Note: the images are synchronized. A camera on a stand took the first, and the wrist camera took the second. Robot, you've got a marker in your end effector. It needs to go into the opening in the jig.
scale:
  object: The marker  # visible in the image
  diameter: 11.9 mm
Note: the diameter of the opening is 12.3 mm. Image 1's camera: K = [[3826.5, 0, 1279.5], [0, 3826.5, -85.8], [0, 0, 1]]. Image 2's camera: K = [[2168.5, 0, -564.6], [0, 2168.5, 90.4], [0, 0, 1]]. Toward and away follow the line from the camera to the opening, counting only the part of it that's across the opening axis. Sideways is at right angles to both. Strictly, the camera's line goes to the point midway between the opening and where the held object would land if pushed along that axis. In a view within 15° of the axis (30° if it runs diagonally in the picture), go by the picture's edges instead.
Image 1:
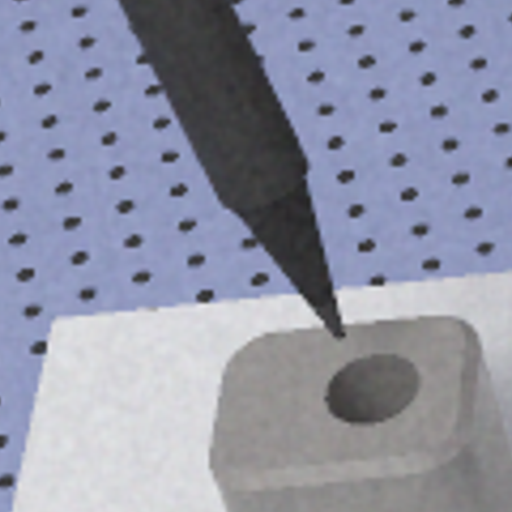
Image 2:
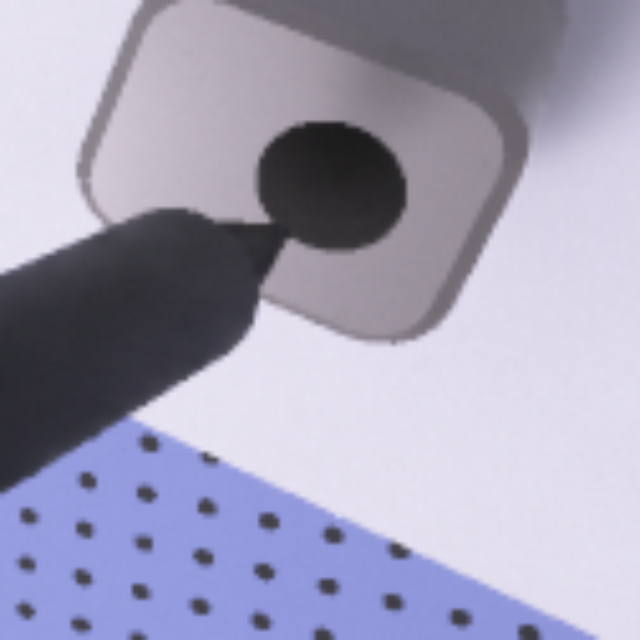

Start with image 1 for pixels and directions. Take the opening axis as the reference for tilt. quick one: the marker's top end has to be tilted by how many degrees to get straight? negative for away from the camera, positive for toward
+13.9°
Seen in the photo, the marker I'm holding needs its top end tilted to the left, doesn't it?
No
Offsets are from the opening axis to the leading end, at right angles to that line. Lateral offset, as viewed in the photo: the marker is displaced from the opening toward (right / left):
Left
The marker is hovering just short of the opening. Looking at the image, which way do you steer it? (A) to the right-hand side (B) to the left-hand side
A
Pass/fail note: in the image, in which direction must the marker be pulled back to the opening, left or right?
Right
